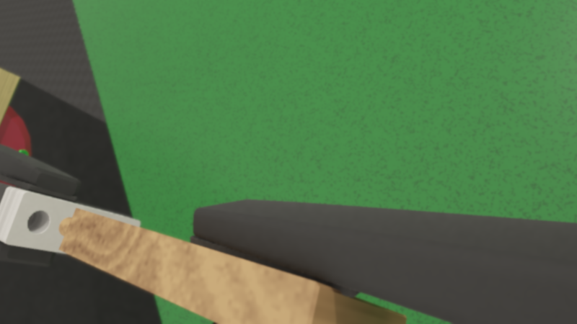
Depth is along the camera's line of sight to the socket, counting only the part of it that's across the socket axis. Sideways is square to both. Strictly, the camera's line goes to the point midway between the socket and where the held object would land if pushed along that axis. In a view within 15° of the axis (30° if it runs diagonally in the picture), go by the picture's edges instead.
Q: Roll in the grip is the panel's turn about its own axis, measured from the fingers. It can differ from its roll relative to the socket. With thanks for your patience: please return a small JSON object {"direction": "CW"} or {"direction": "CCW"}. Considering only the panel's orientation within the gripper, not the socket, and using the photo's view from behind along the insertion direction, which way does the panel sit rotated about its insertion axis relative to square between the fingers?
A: {"direction": "CW"}
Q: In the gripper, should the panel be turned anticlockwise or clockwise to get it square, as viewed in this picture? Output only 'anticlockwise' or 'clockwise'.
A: anticlockwise
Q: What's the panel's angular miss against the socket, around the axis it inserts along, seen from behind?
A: 4 degrees clockwise
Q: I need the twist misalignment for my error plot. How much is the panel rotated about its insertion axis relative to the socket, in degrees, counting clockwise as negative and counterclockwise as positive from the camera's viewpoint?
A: -4°
